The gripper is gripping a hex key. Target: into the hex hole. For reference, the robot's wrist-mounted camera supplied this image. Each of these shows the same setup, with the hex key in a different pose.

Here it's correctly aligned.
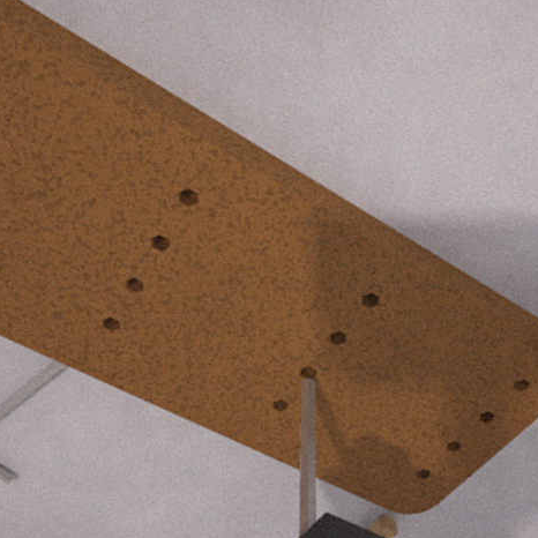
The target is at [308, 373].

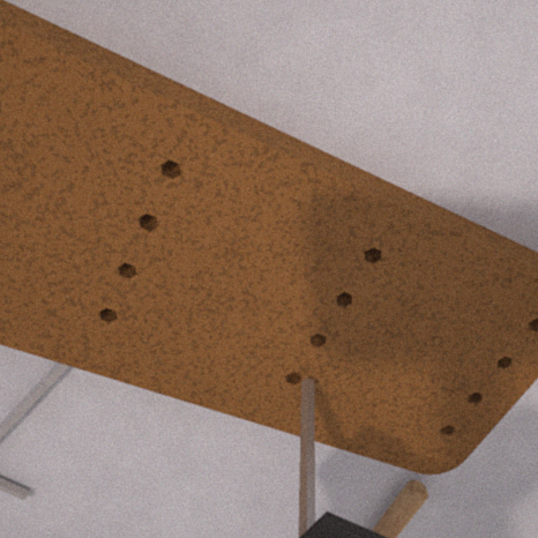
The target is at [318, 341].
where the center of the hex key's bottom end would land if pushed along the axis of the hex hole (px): [307, 373]
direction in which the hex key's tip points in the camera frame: [0.00, -0.47, 0.88]

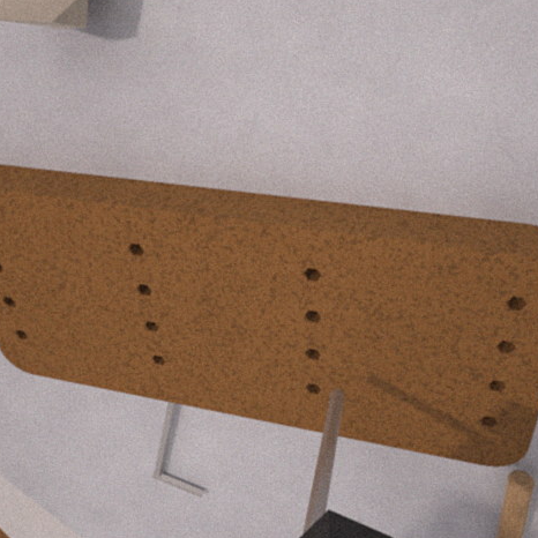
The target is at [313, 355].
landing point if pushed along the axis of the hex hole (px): [347, 360]
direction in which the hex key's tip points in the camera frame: [0.17, -0.41, 0.90]

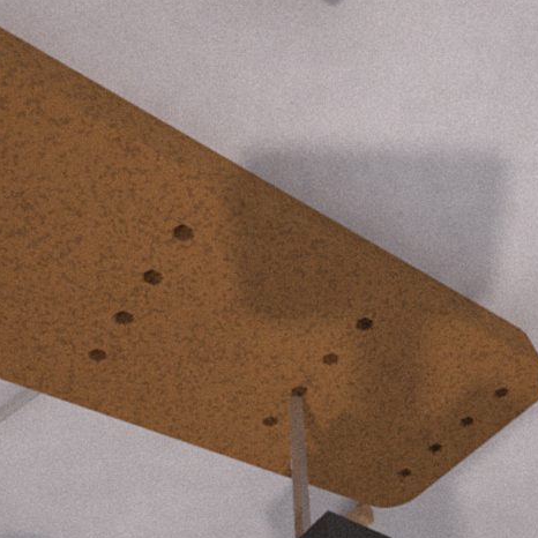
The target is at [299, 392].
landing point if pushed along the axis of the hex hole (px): [294, 394]
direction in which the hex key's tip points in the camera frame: [-0.06, -0.37, 0.93]

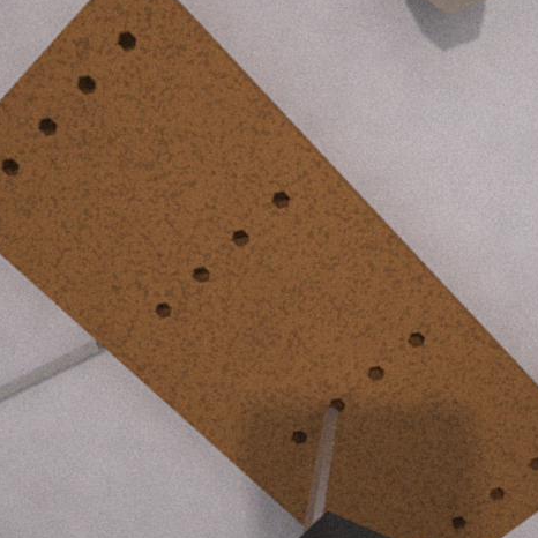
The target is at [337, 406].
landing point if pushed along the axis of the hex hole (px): [331, 411]
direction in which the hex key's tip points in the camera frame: [0.13, -0.30, 0.95]
